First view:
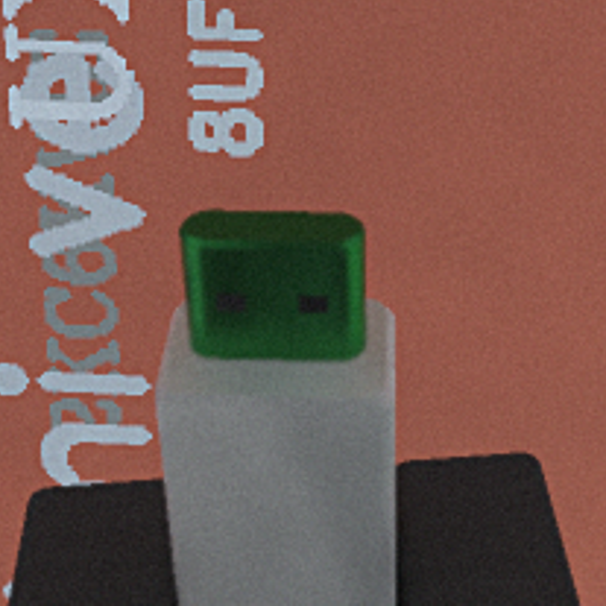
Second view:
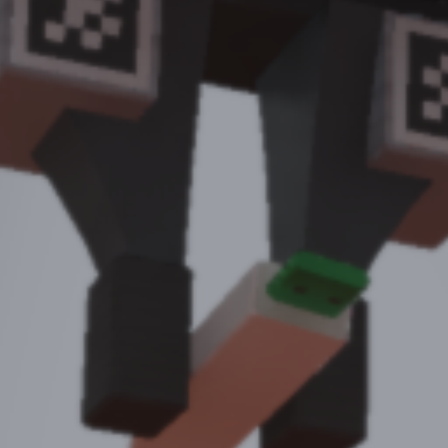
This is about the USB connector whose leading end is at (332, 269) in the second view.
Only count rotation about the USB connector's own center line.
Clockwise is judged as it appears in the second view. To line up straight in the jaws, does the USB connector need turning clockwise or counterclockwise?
Counterclockwise

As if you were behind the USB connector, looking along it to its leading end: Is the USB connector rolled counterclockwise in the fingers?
Yes

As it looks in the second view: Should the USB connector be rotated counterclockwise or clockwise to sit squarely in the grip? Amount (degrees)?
7° counterclockwise

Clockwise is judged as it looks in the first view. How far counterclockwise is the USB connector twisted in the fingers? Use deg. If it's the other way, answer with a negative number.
-7
